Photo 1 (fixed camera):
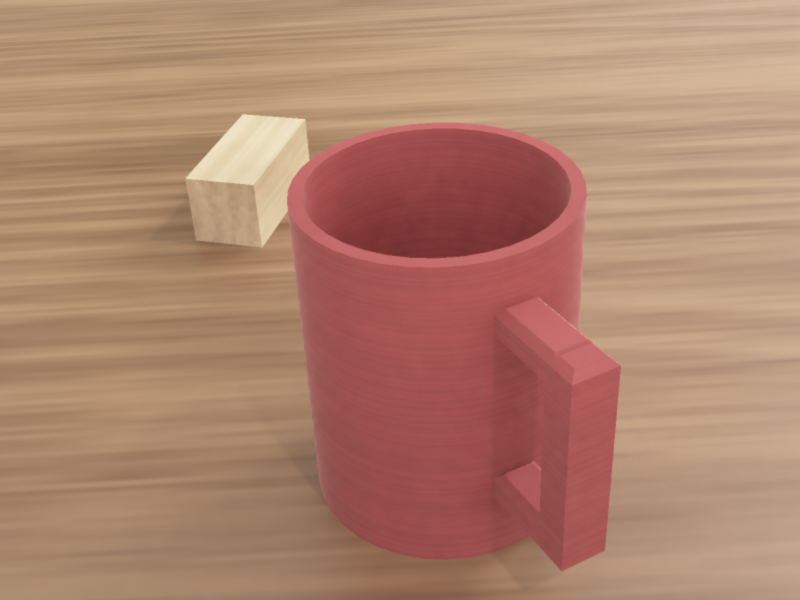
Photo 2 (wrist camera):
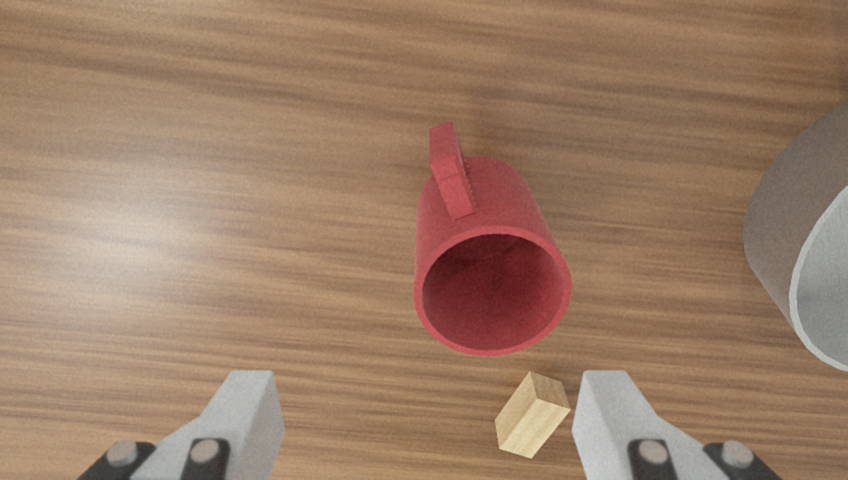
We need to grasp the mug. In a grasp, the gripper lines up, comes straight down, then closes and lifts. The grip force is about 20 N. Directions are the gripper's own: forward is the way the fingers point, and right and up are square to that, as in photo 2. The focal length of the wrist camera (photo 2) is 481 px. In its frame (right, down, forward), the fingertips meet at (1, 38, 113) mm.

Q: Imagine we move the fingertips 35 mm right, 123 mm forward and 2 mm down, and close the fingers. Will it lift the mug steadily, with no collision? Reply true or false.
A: true

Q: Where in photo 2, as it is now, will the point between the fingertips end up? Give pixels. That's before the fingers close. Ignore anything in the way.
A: (502, 200)

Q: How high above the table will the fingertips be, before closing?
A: 57 mm

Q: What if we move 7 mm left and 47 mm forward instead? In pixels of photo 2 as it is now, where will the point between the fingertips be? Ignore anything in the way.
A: (405, 289)

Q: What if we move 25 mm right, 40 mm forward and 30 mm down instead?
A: (503, 376)

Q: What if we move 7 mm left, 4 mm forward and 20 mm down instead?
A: (402, 445)

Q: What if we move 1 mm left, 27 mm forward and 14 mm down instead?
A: (424, 366)

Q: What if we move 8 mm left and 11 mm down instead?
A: (395, 434)

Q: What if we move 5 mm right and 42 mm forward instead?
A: (445, 298)
